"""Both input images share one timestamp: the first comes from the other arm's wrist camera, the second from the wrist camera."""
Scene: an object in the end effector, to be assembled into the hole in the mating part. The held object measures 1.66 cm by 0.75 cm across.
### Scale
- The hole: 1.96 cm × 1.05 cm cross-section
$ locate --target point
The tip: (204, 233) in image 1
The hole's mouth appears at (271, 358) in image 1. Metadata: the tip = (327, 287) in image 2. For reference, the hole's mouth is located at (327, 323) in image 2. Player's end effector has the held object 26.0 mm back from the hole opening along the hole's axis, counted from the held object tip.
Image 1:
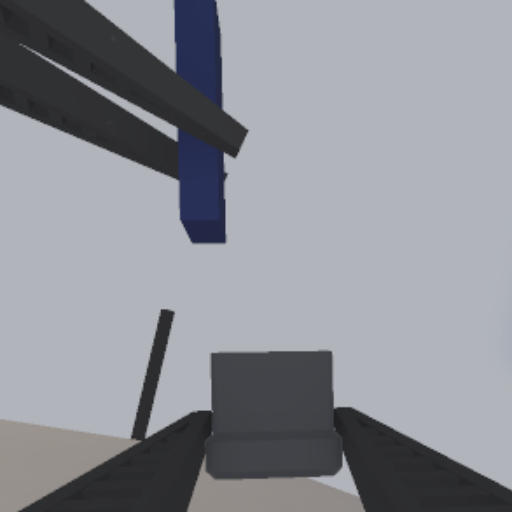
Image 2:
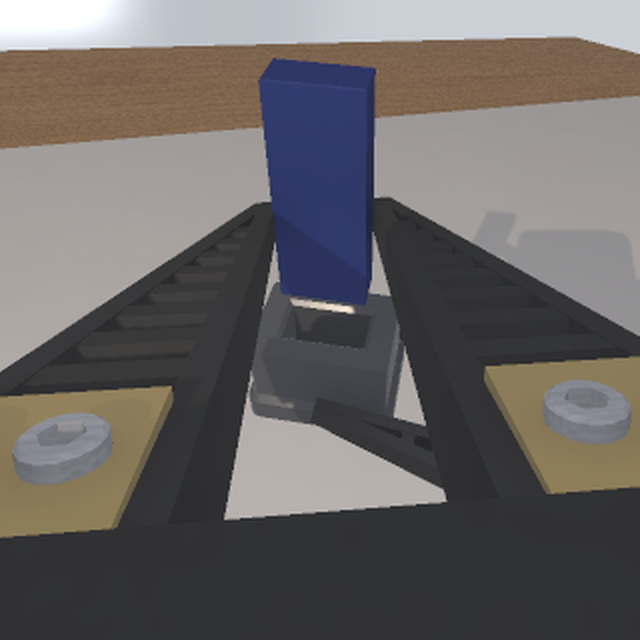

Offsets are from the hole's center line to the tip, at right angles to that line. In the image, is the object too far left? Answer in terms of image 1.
Yes

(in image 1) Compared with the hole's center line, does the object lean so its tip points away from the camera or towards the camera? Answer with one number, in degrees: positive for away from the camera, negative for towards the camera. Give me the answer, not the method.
0

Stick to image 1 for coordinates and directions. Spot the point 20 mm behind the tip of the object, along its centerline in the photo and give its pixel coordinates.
(202, 135)

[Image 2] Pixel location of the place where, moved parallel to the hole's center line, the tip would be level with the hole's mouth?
(331, 370)

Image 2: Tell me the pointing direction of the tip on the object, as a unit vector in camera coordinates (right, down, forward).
[-0.02, 0.78, 0.63]

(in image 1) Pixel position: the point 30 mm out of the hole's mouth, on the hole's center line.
(268, 219)

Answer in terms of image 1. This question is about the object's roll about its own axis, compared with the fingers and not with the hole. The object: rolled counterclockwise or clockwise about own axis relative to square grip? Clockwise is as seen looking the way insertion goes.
clockwise

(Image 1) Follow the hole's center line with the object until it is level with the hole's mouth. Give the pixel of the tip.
(208, 358)

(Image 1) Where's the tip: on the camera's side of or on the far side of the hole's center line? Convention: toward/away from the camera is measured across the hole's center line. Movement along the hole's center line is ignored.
camera's side

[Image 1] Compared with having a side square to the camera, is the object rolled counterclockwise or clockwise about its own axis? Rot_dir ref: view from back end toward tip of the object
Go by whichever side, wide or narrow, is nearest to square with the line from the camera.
clockwise

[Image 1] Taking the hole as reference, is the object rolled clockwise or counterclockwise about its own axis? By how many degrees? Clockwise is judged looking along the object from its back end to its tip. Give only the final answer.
0 deg

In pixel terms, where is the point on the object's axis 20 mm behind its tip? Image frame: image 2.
(323, 206)

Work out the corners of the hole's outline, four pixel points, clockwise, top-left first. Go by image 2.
(293, 302), (371, 312), (363, 346), (281, 334)
